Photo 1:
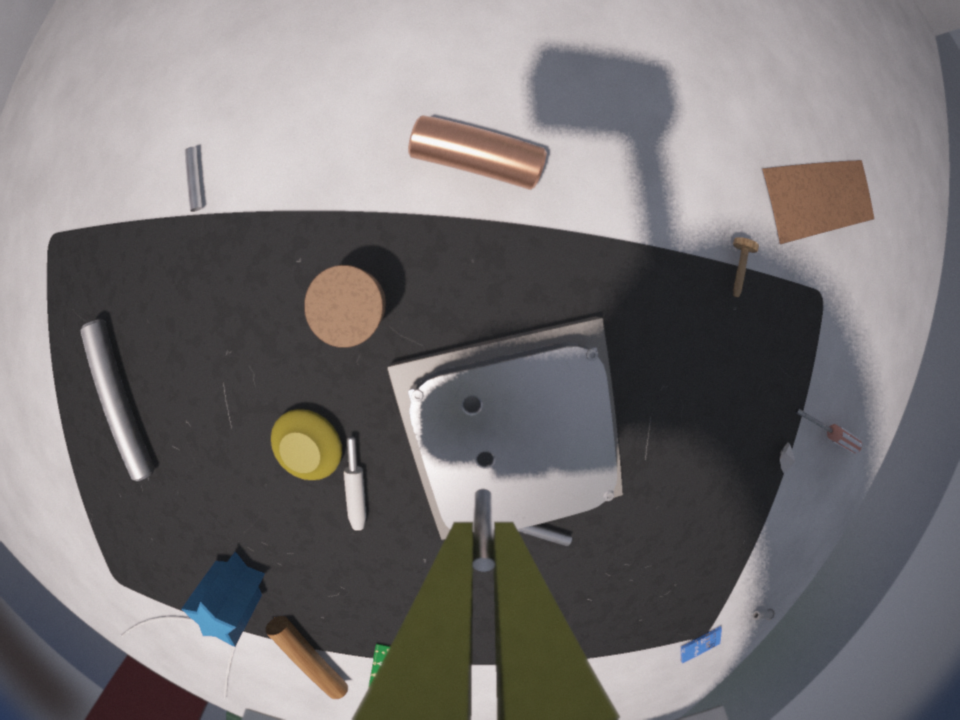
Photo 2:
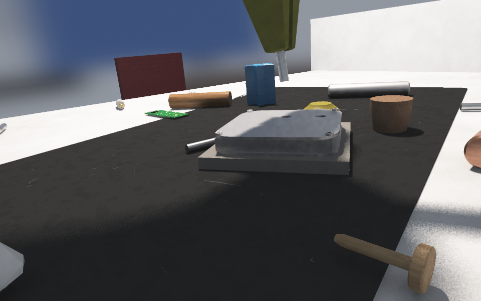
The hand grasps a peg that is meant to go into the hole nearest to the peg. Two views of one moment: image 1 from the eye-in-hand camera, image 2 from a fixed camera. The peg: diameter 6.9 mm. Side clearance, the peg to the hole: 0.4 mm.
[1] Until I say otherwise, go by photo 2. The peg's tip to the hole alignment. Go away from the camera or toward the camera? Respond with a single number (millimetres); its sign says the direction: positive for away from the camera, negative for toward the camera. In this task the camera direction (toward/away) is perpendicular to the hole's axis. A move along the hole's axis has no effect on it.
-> -3.4
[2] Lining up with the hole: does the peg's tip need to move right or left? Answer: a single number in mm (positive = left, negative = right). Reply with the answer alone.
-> -0.4
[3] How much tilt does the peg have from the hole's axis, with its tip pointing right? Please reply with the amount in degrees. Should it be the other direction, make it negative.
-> 7
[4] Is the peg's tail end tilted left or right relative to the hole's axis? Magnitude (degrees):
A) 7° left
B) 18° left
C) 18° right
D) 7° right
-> A
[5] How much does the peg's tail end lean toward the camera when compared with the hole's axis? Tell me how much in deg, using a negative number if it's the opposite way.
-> -7
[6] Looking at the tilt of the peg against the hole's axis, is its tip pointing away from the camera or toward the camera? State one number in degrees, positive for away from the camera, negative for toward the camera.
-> -7
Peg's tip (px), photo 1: (482, 495)
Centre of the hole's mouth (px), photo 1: (485, 460)
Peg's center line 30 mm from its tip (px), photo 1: (483, 553)
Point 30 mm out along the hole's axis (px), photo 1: (491, 495)
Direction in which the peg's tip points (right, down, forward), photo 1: [0.00, -0.36, 0.93]
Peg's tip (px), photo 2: (284, 81)
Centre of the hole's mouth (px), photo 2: (286, 116)
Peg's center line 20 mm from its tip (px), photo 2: (280, 54)
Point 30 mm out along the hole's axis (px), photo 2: (284, 77)
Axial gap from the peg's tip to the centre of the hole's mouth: 26.9 mm
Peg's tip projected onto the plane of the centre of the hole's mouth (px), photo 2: (285, 115)
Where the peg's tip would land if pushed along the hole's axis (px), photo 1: (478, 463)
